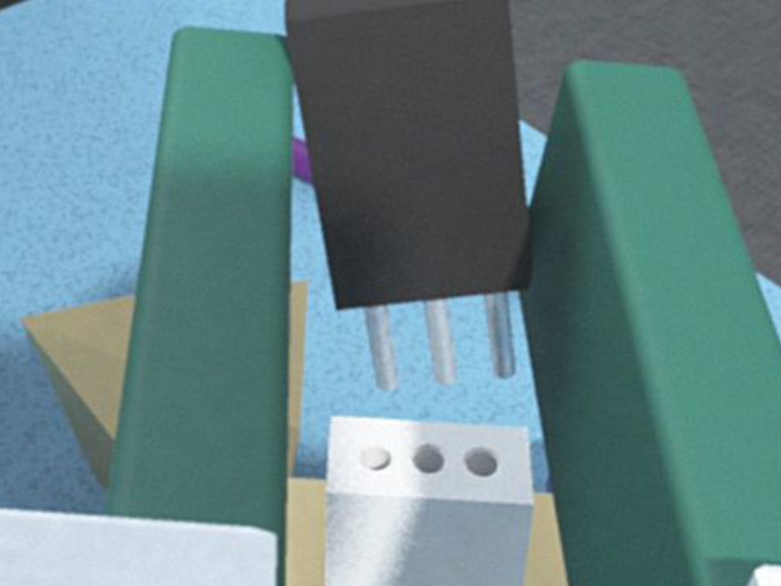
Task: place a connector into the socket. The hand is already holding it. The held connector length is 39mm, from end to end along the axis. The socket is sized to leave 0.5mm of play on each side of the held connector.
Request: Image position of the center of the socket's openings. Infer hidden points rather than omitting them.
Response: (429,458)
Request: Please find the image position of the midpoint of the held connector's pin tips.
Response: (445,376)
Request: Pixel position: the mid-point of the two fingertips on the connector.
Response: (409,152)
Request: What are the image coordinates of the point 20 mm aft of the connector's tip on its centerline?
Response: (420,190)
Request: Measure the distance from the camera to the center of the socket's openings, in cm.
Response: 14.1 cm
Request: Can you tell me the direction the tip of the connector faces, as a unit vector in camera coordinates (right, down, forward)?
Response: [0.16, 0.87, 0.47]
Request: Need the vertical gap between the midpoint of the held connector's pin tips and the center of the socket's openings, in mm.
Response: 16.2
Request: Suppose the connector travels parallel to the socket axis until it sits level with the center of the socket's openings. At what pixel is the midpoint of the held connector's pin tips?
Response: (436,500)
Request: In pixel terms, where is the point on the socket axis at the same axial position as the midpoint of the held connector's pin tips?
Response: (436,336)
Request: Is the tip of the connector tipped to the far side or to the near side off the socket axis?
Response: Near side
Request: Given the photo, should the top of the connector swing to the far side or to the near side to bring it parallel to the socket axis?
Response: Near side
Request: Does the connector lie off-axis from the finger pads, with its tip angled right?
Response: Yes
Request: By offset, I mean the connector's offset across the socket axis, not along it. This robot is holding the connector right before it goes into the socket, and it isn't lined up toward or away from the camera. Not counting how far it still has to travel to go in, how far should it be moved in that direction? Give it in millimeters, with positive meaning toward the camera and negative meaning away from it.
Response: -4.7 mm
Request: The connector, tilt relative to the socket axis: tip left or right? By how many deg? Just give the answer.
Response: 8.7° right
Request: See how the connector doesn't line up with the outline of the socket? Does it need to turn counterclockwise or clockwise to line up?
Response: clockwise
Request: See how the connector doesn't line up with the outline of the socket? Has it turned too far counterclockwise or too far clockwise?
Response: counterclockwise
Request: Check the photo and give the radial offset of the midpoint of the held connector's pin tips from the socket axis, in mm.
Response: 4.8
